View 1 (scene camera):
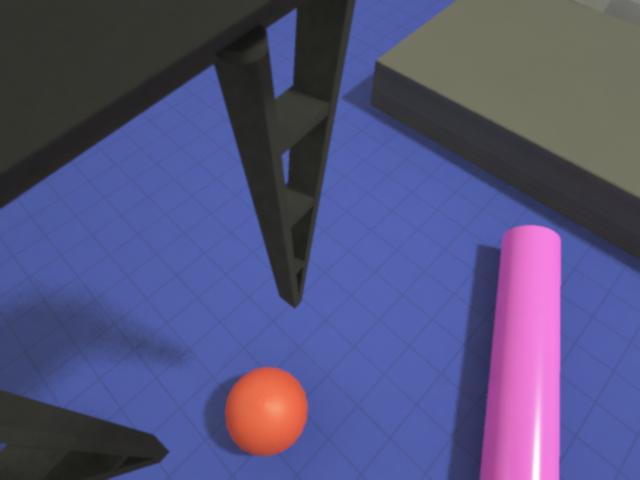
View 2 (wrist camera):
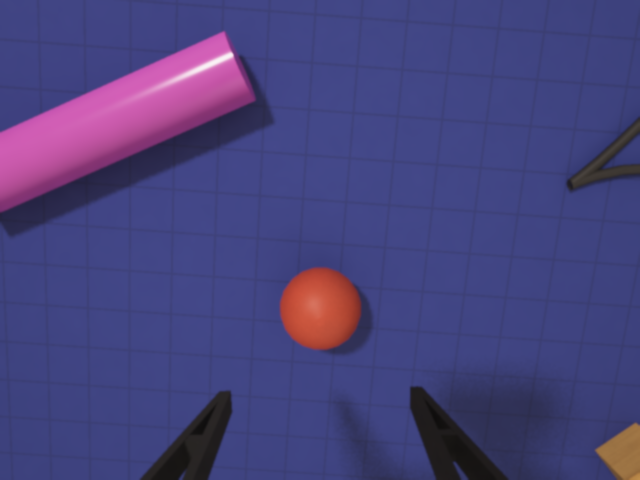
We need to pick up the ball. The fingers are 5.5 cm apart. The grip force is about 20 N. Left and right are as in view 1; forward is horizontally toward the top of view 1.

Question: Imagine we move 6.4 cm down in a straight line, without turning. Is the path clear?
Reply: Yes.
